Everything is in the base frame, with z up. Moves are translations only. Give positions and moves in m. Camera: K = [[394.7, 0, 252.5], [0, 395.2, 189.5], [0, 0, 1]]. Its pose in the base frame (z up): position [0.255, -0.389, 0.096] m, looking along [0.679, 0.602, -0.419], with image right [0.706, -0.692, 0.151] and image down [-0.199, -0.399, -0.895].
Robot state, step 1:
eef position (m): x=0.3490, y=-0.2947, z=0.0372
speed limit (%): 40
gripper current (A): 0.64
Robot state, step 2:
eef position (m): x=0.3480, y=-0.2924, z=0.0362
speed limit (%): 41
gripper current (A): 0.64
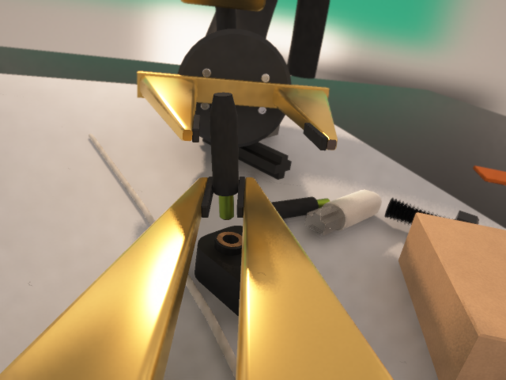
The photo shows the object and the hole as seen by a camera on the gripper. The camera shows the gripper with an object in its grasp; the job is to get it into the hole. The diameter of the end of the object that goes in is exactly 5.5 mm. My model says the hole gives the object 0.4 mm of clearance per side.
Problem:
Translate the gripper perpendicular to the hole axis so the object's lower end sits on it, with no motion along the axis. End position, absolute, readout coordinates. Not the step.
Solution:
x=0.3484, y=-0.2956, z=0.0362
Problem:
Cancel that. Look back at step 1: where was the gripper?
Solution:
x=0.3490, y=-0.2947, z=0.0372
